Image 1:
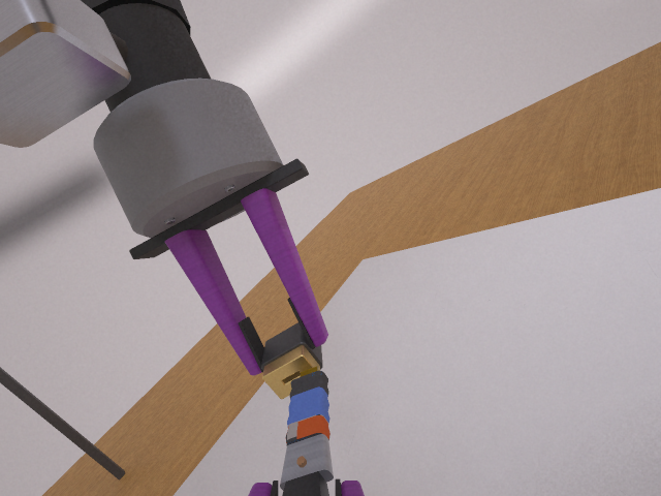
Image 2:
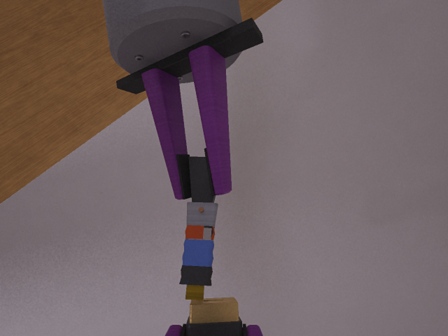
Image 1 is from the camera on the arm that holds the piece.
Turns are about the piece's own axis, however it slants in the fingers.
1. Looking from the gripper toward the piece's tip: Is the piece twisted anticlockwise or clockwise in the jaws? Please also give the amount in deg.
Anticlockwise, 25 deg
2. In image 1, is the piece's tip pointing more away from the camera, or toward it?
Away
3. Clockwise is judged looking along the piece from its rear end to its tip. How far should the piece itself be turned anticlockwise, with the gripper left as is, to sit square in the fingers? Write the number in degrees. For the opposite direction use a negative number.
-25
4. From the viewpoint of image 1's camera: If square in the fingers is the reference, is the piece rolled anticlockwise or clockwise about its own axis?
Anticlockwise
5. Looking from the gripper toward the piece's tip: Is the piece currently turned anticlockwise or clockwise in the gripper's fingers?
Anticlockwise
